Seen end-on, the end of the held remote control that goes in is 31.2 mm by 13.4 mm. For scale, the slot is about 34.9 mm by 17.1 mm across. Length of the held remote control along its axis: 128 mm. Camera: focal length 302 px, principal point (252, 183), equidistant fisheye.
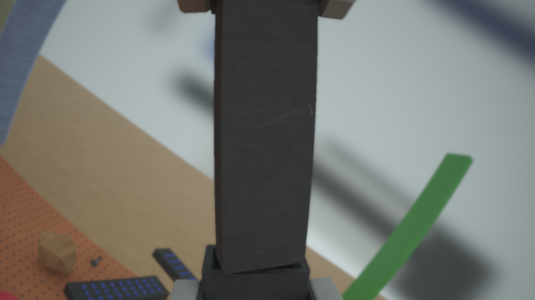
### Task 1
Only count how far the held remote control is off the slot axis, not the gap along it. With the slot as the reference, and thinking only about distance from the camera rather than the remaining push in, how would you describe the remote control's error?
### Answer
Closer to the camera than the target
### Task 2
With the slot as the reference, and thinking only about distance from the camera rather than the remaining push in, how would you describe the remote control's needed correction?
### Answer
Further from the camera
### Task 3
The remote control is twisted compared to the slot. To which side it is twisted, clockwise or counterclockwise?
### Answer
Counterclockwise
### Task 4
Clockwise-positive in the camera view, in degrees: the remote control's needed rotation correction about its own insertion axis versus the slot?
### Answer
14°
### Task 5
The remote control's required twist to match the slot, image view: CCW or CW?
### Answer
CW
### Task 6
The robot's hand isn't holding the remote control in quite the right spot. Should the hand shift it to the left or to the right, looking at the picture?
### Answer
It should shift it to the left.
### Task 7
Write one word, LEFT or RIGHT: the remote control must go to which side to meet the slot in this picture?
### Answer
LEFT
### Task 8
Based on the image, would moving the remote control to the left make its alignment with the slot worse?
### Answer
No
